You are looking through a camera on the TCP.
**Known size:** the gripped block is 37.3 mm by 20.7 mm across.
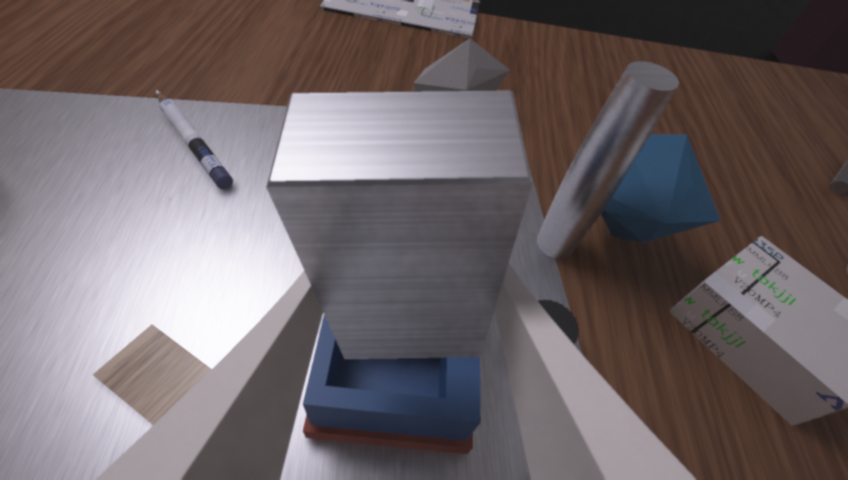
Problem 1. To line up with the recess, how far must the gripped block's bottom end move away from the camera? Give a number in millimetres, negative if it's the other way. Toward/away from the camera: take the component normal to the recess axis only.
4

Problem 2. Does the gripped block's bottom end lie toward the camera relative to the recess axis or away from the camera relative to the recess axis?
Toward

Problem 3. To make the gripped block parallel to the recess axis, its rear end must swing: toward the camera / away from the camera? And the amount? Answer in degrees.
Away, 3°

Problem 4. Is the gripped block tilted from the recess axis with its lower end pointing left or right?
Right

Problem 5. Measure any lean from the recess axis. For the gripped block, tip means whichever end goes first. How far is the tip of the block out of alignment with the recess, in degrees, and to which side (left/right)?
6 degrees, right

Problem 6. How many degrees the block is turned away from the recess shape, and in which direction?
5° counterclockwise

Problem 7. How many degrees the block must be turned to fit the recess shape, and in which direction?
5° clockwise

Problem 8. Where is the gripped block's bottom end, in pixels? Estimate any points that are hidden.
[412, 323]

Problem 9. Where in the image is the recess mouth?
[390, 357]

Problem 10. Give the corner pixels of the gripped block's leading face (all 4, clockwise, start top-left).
[353, 294], [471, 292], [477, 355], [347, 357]

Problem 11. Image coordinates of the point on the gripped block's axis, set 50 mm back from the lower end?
[405, 217]

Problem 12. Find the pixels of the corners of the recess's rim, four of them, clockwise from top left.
[339, 319], [448, 331], [445, 398], [325, 385]

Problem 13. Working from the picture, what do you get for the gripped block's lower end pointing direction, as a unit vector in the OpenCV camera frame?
[0.00, 0.57, 0.82]

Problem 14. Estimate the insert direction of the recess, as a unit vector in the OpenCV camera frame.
[-0.11, 0.61, 0.79]

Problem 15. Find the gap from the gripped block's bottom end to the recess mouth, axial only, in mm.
38 mm

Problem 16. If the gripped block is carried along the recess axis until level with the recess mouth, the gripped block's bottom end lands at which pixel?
[403, 371]

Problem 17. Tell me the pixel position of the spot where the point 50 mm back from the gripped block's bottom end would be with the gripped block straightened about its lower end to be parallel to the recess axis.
[434, 209]

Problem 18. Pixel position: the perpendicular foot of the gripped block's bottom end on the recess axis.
[395, 307]
